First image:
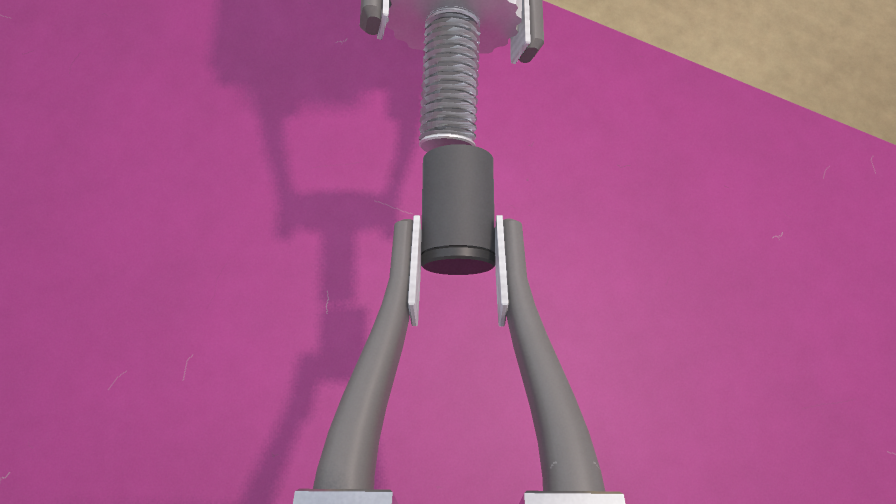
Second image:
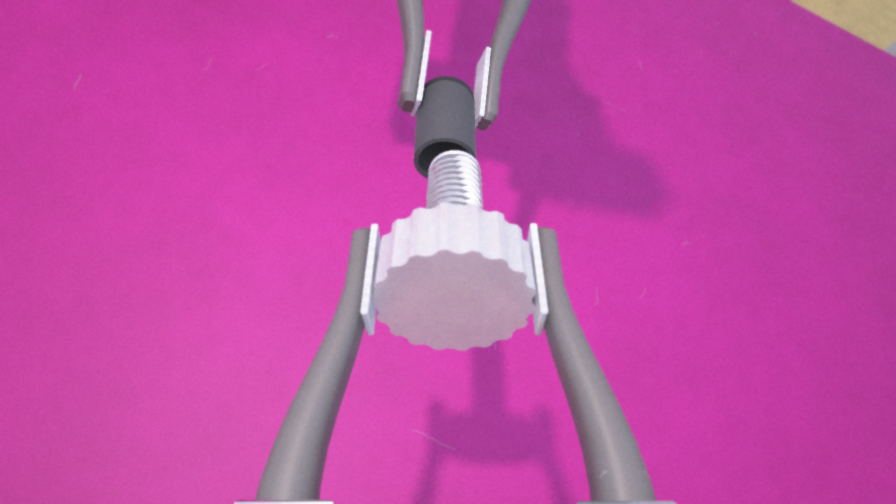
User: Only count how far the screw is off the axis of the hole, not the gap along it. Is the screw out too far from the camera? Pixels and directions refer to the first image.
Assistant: No

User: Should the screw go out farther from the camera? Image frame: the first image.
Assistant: Yes

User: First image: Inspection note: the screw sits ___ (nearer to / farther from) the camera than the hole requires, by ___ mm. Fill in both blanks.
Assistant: Nearer to, 0.6 mm

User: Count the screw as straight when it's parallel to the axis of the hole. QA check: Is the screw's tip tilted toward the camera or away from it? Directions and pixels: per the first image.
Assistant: The tip is tilted 8° away from the camera.

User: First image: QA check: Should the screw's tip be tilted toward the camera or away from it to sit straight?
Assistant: The tip should be tilted 8° toward the camera.

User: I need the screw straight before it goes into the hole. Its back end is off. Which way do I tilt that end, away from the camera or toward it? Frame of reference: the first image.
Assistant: Away from the camera.

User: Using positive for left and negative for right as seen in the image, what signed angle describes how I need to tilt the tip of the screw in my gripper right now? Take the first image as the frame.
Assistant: -2°

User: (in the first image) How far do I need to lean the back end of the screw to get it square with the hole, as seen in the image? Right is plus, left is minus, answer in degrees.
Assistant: -2°

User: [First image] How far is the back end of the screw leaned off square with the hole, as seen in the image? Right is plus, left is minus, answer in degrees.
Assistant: 2°

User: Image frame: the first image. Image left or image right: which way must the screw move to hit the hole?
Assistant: Image right
